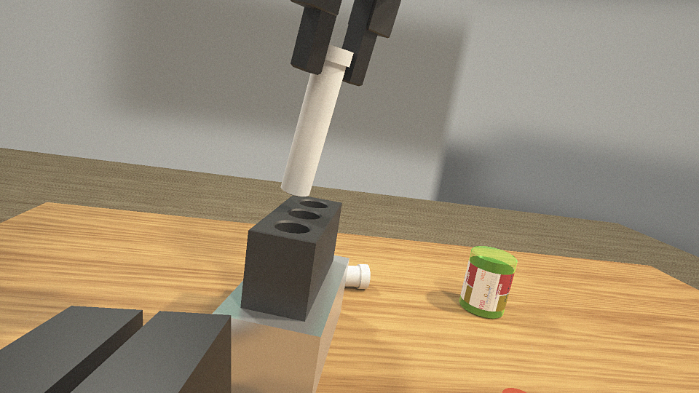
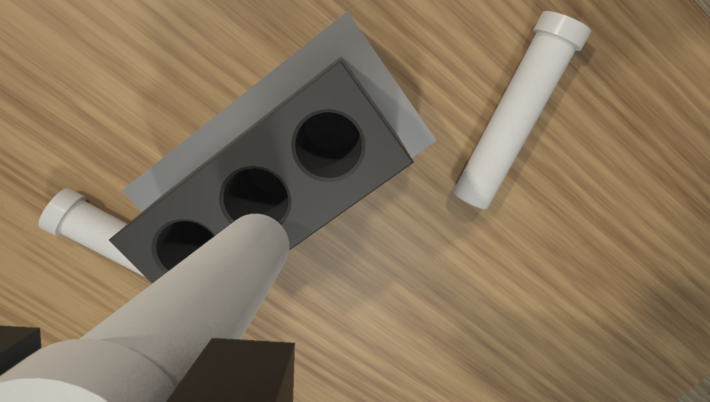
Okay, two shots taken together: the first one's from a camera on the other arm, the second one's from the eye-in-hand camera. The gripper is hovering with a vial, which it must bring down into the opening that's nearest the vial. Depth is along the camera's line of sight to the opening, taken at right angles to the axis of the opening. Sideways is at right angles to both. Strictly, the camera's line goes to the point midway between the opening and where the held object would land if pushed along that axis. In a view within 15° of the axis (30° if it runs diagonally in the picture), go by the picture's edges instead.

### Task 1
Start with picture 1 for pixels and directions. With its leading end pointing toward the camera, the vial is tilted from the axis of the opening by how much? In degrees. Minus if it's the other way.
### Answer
-5
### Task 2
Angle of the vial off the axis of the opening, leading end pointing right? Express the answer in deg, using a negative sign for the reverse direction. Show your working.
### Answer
Leading end at (294, 191)
50 mm back along its center line: (311, 132)
If it were straight, that would be at (302, 129)
The difference has a component of 8.8 px right
At about 1.3 px/mm, that's 8.8 / 1.3 = 6.8 mm
Its back end leans asin(6.8 / 50) = 8° that way, so its leading end points left
Final answer: -8
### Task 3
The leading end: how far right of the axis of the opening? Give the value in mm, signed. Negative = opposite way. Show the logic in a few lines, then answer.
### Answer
Leading end at (294, 191), opening at (304, 213)
Gap along the axis ≈ 15.5 mm
Pushed straight in, it lands at (292, 209)
Its miss has a component of 12.3 px left
Scale that way ≈ 1.24 px/mm
Offset = 12.3 / 1.24 = 9.9 mm
Final answer: -9.9
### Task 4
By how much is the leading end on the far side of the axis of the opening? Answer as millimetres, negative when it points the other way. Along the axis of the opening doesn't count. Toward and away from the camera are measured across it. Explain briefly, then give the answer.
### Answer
Picture 1: leading end at (294, 191), opening at (304, 213)
Picture 2: leading end at (257, 245), opening at (255, 200)
Let g be the gap along the axis, d the offset away from picture 1's camera, and s the offset to the right in picture 1
s ≈ -9.9 mm
In picture 1 it looks 16.9 mm out along the axis: 0.96 g + 0.29 d = 16.9
In picture 2 it looks 13.8 mm out along the axis: 0.36 g + 0.92 d - 0.16 s = 13.8
Solving: g = 15.4 mm, d = 7.2 mm
Final answer: +7.2
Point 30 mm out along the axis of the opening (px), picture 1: (309, 177)
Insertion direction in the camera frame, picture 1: [-0.15, 0.96, 0.23]
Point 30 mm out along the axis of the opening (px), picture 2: (239, 229)
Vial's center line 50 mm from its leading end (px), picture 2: (213, 294)
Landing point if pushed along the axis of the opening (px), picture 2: (264, 229)
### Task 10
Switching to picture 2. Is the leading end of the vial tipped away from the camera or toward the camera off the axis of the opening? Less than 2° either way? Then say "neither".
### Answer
Away
